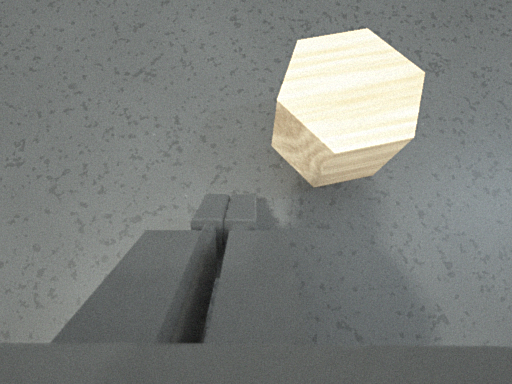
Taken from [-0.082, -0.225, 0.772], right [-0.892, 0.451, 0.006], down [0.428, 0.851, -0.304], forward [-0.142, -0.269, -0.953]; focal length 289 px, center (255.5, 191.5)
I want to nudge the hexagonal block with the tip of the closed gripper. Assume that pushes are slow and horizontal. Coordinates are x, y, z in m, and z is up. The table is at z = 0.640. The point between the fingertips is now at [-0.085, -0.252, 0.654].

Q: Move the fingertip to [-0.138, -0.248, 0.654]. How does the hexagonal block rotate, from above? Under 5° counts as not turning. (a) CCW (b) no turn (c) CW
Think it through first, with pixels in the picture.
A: The push goes from [230, 219] to [343, 175].
In the picture, it goes mostly right.
The center of mass is at [338, 113]. Projected to the push's height, it's at [335, 120].
The push's line passes below the center of mass.
Pushing right, below the center of mass, turns it counterclockwise.
Answer: a
